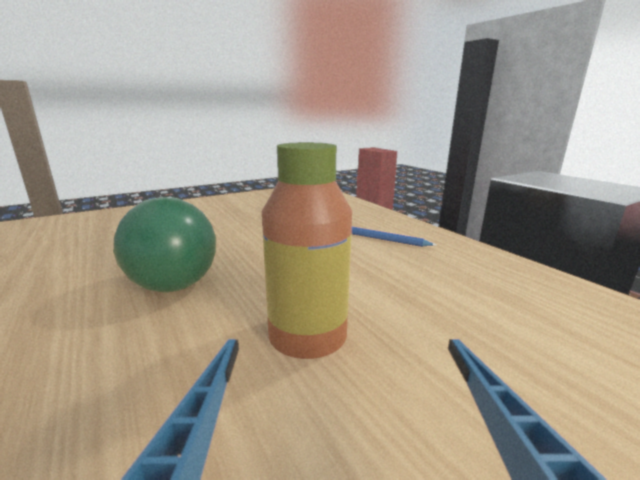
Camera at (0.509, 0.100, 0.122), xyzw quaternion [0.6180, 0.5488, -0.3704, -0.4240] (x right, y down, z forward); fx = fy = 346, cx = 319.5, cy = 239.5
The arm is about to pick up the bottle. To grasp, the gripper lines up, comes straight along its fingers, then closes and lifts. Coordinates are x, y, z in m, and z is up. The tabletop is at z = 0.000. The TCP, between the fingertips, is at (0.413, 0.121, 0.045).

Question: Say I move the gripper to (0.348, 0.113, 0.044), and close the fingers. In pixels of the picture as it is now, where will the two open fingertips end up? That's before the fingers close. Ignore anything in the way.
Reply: (236, 266) and (375, 266)

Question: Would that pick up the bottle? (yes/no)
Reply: yes

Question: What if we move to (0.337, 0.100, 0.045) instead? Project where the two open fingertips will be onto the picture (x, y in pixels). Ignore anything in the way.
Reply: (213, 256) and (346, 256)

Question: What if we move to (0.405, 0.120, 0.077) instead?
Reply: (233, 249) and (449, 250)

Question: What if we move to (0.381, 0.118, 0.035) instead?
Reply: (241, 316) and (405, 316)

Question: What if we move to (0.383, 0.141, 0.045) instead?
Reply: (295, 295) and (461, 295)

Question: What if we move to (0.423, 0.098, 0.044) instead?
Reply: (162, 374) and (393, 374)

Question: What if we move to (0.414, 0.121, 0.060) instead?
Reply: (235, 307) and (455, 307)

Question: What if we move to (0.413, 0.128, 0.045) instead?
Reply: (260, 343) and (468, 343)
